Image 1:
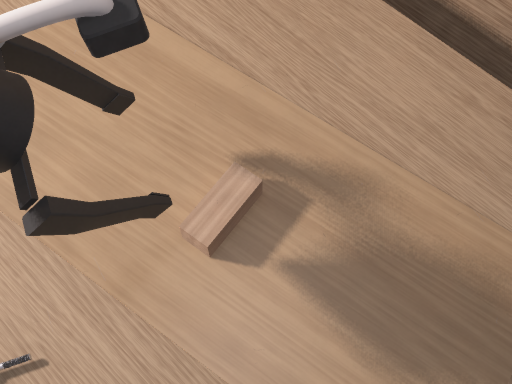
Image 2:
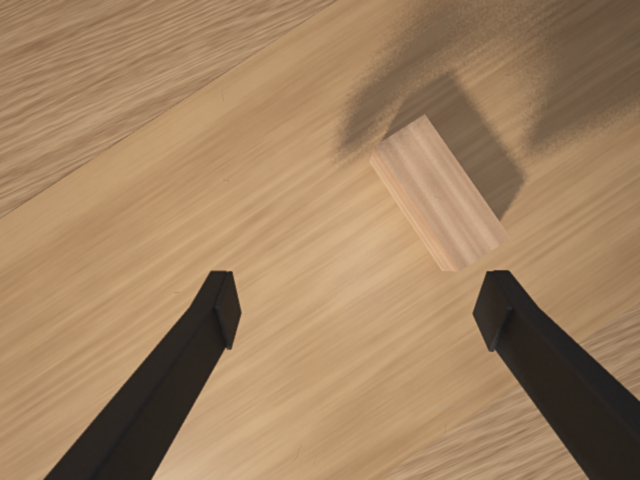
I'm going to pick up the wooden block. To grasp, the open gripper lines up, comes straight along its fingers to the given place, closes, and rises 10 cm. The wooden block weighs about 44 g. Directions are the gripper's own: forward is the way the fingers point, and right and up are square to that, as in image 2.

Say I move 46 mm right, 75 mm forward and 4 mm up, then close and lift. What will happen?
It's held firmly, and lifts cleanly.

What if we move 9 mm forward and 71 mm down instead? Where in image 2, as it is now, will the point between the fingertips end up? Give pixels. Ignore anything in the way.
[350, 376]

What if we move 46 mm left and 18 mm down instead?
[249, 322]

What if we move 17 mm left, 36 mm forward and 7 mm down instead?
[317, 252]
